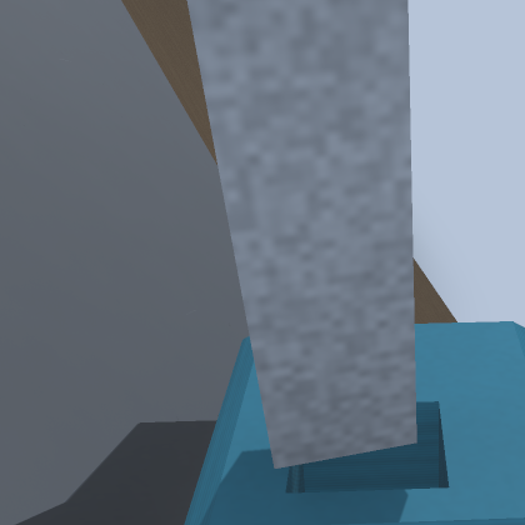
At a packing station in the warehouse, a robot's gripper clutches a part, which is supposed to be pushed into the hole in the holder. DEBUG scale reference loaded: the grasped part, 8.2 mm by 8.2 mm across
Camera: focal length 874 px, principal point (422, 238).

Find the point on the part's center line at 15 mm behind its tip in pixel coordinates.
(315, 202)
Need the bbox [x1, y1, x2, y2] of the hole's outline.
[285, 401, 449, 493]
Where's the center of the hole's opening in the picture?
(368, 443)
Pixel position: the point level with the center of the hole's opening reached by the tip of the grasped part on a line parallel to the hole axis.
(338, 445)
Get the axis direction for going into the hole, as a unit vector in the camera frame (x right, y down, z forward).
[0.01, 0.93, 0.36]
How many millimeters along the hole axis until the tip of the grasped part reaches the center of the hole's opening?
3.2 mm
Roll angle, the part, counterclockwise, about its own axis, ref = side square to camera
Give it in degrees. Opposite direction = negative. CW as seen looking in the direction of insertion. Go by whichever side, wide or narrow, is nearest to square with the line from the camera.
+3
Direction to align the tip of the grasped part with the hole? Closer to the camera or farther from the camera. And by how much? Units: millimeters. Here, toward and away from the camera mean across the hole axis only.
0.1 mm farther
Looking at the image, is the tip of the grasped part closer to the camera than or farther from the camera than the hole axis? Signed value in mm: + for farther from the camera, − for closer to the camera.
-0.1
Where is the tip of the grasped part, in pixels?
(336, 401)
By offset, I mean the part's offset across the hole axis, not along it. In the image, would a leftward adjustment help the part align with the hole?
No
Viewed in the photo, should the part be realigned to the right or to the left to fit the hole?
Right
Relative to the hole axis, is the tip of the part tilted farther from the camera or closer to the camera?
farther
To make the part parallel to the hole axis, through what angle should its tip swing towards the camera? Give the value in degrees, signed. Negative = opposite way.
+18
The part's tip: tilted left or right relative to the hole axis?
right
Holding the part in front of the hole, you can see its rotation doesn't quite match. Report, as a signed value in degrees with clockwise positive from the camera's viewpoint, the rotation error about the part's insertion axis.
-10 degrees
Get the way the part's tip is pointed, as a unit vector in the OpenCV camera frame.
[0.01, 0.78, 0.63]
